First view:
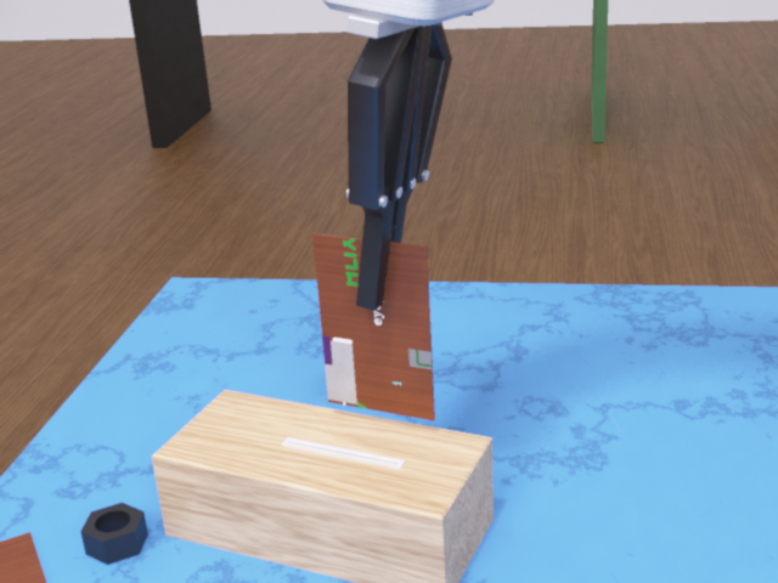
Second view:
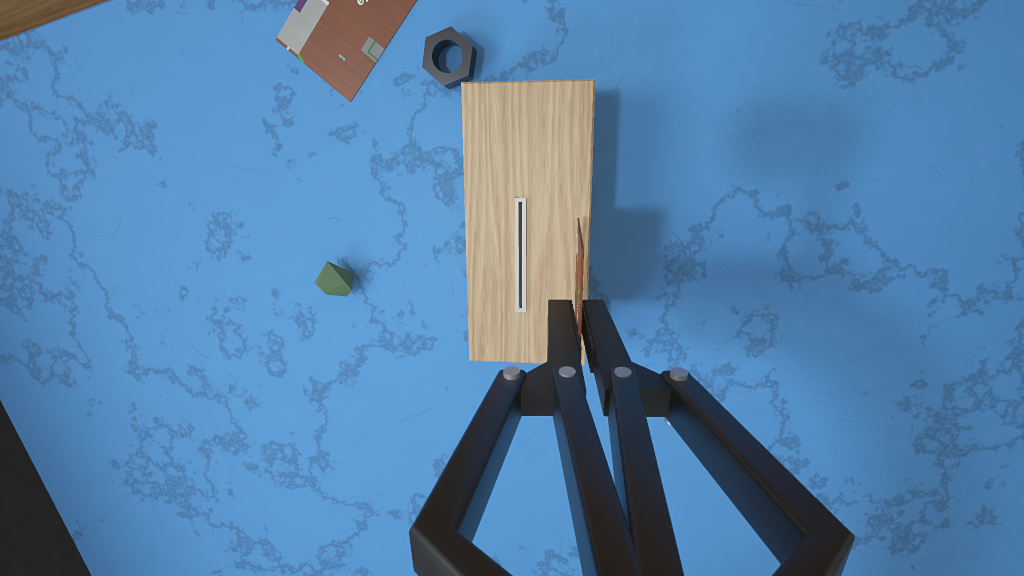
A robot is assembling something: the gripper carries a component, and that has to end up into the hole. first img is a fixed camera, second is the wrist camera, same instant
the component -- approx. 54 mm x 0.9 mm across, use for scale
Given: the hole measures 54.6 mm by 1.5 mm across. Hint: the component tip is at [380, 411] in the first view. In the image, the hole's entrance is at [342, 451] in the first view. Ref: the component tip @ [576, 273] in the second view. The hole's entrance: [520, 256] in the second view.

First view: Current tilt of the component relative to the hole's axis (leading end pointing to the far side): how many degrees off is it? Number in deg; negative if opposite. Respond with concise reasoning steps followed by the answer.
If it were straight, the component would be seen about 59° from end-on
It's seen about 59° from end-on
Its back end leans 59 - 59 = 0°
=> 0

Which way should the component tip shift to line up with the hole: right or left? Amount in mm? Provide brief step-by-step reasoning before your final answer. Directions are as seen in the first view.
Leading end at [380, 411], hole at [342, 451]
Gap along the axis ≈ 6.0 mm
Pushed straight in, it lands at [381, 422]
Its miss has a component of 41.4 px right
Scale that way ≈ 2.19 px/mm
Offset = 41.4 / 2.19 = 18.9 mm
=> 18.9 mm left

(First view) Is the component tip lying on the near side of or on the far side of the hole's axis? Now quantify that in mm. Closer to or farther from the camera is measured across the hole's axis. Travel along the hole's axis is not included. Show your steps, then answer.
The first view: leading end at [380, 411], hole at [342, 451]
The second view: leading end at [576, 273], hole at [520, 256]
Let g be the gap along the axis, d the offset away from the first view's camera, and s the offset to the right in the first view
s ≈ 18.9 mm
In the first view it looks 16.8 mm out along the axis: 0.84 g + 0.55 d - 0.01 s = 16.8
In the second view it looks -5.9 mm out along the axis: 0.21 g - 0.8 d + 0.56 s = -5.9
Solving: g = 5.7 mm, d = 22.1 mm
=> 22.1 mm to the far side
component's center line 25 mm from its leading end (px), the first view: [377, 364]
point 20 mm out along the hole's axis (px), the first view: [338, 413]
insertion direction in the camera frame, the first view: [0.06, 0.91, 0.42]
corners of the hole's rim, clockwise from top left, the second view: [518, 203], [521, 203], [522, 306], [519, 306]
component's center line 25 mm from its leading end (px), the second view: [577, 285]
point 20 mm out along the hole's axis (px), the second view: [516, 264]
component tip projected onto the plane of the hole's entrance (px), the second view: [576, 270]
